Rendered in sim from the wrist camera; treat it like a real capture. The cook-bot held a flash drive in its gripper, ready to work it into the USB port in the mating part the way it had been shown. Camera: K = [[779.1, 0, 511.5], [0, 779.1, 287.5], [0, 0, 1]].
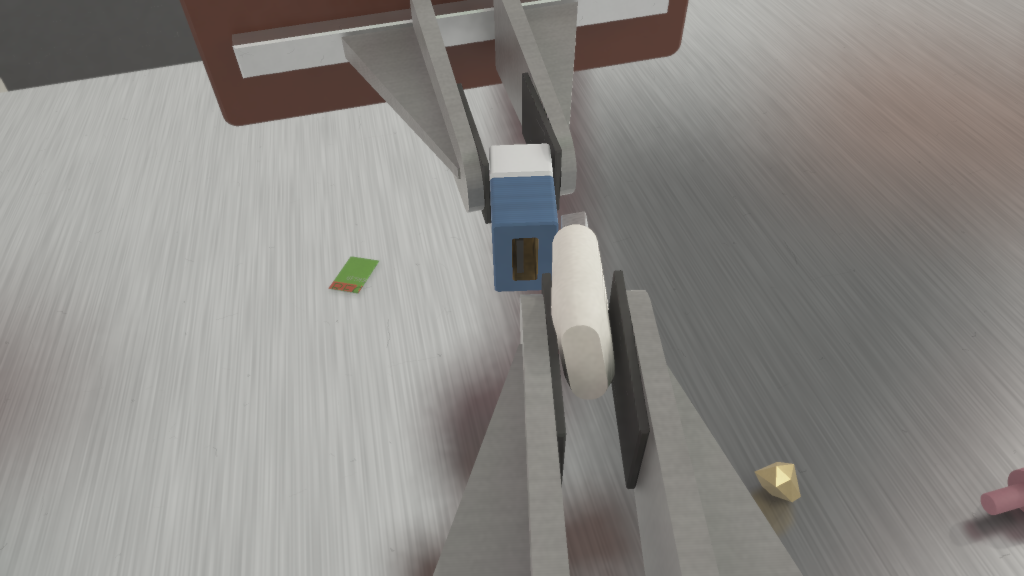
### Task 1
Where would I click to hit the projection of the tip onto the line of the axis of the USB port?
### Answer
(526, 276)
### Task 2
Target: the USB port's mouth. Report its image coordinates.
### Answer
(525, 259)
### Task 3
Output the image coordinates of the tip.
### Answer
(578, 242)
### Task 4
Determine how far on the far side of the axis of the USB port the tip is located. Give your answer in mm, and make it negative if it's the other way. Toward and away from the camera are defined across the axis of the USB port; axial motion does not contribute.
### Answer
-8.2
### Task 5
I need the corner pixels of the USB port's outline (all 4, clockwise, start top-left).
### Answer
(511, 238), (538, 237), (537, 279), (512, 280)
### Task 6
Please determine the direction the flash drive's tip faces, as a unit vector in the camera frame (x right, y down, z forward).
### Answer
[0.06, -0.44, 0.89]
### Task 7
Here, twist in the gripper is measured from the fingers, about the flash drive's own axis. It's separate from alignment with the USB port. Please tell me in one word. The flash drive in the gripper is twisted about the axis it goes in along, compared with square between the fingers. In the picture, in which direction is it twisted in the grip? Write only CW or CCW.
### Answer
CCW
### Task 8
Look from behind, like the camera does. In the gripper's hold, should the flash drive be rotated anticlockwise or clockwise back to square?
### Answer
It should be rotated clockwise by 10 degrees.
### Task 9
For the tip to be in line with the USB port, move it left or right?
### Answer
left
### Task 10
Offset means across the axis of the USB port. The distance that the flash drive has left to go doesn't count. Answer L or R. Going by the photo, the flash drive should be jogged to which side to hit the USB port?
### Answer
L
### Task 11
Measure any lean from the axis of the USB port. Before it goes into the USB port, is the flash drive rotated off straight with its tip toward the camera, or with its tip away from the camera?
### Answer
It's rotated with its tip away from the camera.
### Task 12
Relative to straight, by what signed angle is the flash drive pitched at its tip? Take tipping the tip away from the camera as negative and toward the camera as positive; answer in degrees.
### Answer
-25°
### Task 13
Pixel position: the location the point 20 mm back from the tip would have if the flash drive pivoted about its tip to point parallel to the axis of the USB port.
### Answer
(589, 330)
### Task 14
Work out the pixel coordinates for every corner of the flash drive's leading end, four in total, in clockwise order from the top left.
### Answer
(560, 214), (585, 210), (595, 270), (572, 273)
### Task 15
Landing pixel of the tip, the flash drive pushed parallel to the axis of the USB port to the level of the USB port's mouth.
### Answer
(576, 225)
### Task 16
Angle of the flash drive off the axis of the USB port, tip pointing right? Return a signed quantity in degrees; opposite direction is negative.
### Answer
3
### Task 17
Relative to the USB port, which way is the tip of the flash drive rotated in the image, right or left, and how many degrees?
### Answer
Right, 3 degrees
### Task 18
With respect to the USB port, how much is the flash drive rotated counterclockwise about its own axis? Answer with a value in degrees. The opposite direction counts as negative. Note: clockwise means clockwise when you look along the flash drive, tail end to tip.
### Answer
11
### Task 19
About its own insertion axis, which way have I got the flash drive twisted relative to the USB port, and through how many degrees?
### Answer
Counterclockwise, through 11 degrees.
